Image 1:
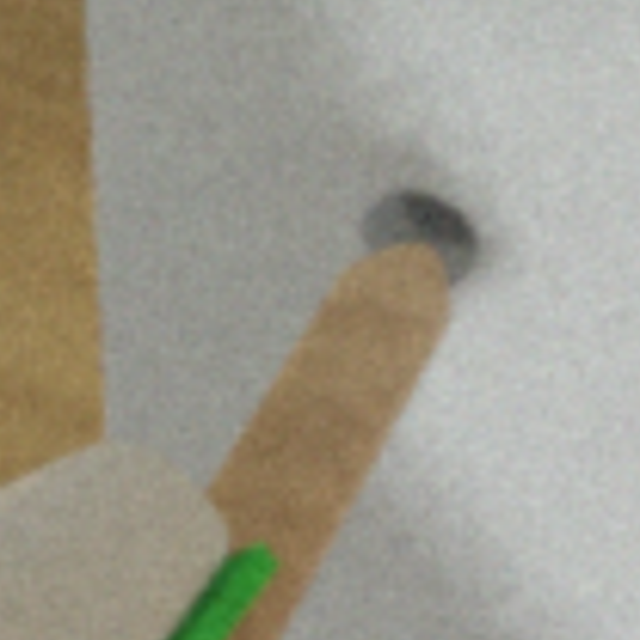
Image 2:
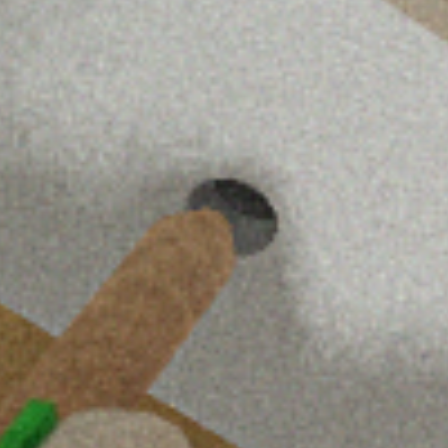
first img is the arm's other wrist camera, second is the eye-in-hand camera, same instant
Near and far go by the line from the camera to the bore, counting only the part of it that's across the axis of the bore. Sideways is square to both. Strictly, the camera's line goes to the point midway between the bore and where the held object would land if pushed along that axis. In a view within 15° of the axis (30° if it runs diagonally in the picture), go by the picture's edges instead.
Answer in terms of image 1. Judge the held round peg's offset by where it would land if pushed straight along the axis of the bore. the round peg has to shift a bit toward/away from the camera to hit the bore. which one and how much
away, 0.9 mm
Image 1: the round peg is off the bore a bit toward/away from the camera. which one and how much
toward, 0.9 mm
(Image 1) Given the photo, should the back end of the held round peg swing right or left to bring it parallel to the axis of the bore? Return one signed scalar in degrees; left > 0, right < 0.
5
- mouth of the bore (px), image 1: (419, 240)
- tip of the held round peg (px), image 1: (414, 266)
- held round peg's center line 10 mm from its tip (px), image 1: (322, 425)
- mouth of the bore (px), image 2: (231, 217)
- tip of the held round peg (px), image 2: (208, 228)
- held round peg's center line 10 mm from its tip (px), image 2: (122, 340)
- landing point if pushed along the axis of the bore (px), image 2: (229, 200)
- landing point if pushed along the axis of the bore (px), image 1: (440, 232)
